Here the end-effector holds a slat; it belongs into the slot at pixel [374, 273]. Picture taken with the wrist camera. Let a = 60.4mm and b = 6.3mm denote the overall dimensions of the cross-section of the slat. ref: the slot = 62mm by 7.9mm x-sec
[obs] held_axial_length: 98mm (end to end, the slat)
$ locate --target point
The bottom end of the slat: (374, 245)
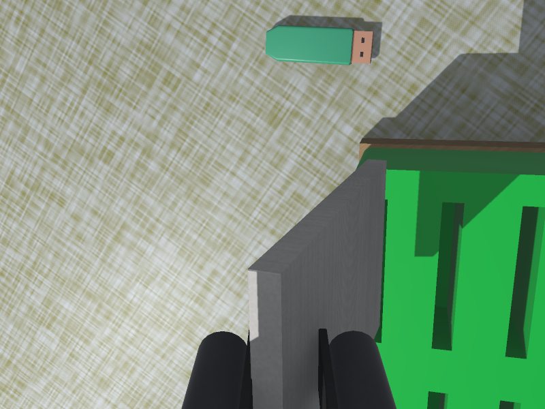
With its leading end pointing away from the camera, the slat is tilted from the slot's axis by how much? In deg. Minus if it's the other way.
-1
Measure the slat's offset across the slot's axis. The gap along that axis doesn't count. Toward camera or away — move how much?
21.6 mm away from the camera.
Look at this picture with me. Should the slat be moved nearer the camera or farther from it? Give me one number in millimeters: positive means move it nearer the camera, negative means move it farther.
-21.6 mm
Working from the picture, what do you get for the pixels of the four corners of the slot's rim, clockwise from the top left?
(366, 198), (387, 199), (381, 343), (362, 340)
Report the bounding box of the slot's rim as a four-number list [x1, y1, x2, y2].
[362, 198, 387, 343]
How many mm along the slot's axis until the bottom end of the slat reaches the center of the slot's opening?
26.3 mm
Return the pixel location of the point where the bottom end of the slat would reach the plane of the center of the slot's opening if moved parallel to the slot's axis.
(378, 222)
